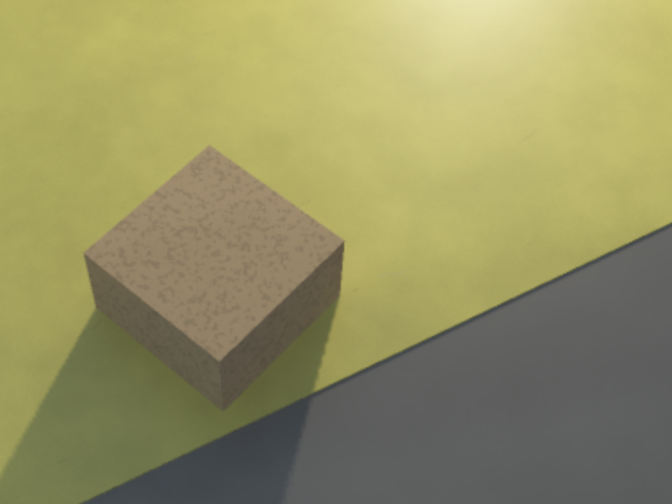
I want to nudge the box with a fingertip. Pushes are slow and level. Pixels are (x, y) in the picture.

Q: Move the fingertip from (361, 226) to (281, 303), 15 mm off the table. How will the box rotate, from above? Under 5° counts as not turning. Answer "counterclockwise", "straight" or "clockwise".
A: clockwise
